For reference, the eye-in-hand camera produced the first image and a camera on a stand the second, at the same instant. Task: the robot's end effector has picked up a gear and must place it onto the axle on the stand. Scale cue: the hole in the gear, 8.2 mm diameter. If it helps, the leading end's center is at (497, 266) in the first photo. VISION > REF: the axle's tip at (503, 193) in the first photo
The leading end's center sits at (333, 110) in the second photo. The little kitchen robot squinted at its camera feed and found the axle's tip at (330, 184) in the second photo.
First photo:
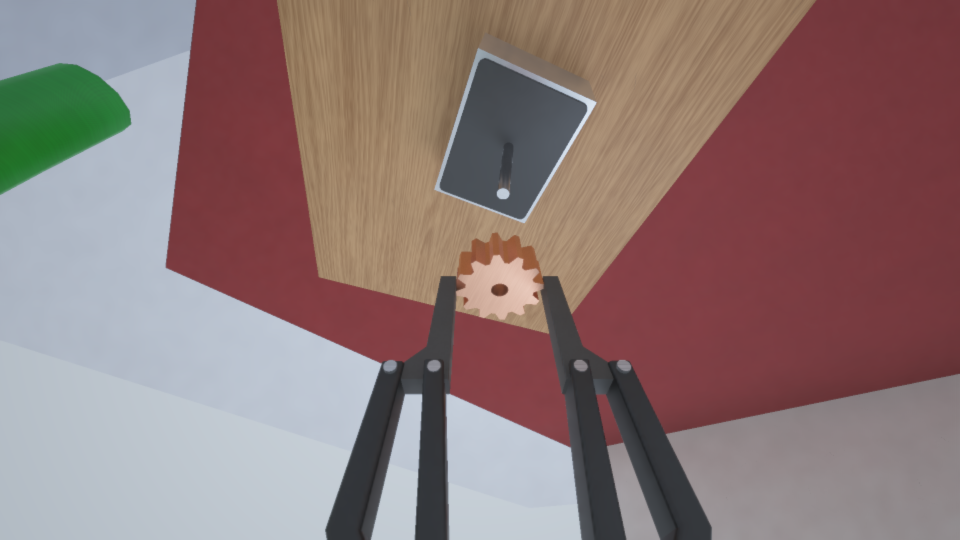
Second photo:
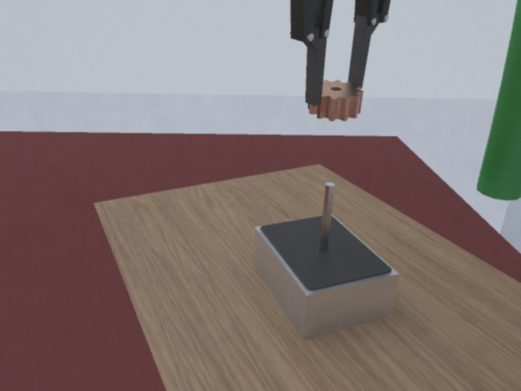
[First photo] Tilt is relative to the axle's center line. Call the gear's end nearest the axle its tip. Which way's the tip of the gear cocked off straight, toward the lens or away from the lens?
Away
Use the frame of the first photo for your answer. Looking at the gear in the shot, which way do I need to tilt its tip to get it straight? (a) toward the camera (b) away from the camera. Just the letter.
a
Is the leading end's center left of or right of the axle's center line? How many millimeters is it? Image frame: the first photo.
1.6 mm right
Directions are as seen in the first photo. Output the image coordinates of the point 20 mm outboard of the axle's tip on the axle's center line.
(500, 212)
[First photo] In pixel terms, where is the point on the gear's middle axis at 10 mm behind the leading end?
(498, 279)
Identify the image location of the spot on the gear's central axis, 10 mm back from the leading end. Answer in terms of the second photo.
(335, 98)
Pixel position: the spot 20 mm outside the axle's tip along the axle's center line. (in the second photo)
(332, 161)
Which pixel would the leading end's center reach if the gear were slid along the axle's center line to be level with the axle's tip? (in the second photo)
(326, 183)
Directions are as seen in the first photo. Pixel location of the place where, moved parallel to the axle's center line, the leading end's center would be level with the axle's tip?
(505, 197)
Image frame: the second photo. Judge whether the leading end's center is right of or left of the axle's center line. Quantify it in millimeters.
2.9 mm left
